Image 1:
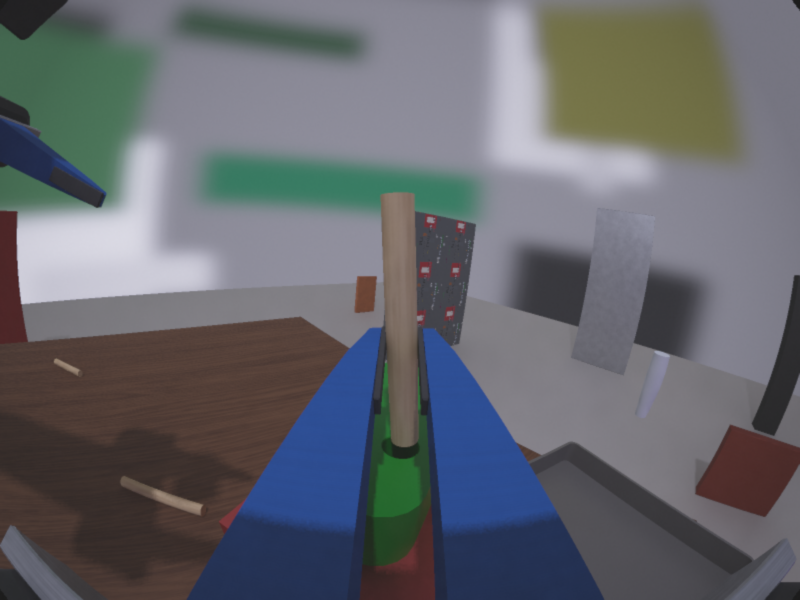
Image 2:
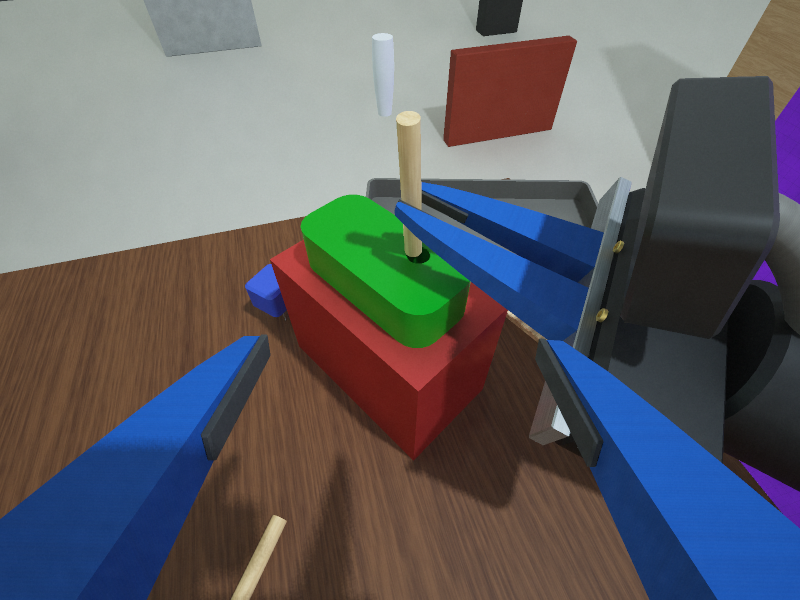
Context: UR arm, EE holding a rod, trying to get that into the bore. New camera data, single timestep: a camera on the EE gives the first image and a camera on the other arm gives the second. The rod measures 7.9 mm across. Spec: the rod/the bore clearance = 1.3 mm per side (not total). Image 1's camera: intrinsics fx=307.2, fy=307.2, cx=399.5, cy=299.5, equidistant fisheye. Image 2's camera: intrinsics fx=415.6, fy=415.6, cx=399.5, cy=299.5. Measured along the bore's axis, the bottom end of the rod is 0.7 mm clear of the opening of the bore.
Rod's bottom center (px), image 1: (404, 438)
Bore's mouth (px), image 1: (400, 446)
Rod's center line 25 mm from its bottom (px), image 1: (402, 362)
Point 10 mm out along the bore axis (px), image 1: (404, 418)
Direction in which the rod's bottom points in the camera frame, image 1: [0.03, 0.98, 0.22]
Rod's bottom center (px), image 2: (413, 250)
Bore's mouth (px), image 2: (418, 254)
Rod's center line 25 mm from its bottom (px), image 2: (411, 211)
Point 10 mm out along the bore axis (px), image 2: (419, 238)
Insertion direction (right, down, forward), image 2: [0.00, 0.64, 0.77]
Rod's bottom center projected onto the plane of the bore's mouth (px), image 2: (413, 251)
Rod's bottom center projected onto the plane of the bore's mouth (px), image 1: (404, 440)
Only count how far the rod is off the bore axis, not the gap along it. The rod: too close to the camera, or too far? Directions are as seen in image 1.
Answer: Too far
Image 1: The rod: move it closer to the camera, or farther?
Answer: Closer
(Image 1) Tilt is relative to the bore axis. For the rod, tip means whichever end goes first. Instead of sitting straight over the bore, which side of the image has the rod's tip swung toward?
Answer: Right
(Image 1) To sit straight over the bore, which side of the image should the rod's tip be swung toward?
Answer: Left
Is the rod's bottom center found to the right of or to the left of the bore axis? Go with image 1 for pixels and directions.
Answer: Right
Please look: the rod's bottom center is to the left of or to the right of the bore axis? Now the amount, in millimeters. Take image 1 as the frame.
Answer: Right, 0.9 mm
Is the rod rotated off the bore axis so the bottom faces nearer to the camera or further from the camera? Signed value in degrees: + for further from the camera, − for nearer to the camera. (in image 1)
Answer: 1
